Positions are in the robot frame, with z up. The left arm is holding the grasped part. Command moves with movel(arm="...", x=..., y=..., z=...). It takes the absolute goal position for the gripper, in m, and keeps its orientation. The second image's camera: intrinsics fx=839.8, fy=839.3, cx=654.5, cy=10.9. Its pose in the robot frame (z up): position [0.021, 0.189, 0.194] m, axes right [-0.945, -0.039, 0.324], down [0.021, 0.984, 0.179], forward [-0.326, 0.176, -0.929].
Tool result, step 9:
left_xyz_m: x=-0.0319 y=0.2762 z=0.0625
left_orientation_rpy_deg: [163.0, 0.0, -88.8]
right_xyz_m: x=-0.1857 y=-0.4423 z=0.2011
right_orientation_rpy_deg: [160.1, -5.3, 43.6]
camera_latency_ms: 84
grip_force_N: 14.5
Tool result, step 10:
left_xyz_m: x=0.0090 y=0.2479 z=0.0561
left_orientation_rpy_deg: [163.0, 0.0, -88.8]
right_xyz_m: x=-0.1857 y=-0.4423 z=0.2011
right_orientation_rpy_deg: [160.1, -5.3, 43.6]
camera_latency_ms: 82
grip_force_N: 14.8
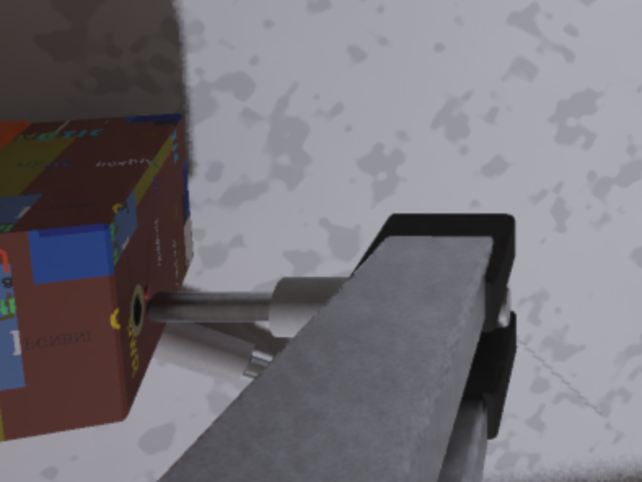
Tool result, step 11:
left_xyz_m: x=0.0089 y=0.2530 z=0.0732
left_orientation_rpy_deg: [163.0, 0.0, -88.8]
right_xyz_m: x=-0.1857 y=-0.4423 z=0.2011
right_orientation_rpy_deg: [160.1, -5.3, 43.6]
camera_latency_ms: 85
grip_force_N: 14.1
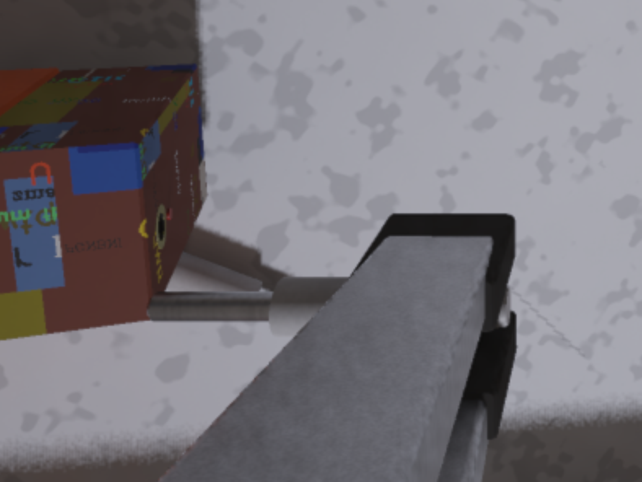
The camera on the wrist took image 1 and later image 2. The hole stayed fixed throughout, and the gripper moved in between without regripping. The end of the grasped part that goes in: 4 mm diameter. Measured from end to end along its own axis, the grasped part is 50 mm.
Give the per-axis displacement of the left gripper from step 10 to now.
x=-0.0001 y=0.0051 z=0.0171
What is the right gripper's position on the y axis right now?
-0.4423 m
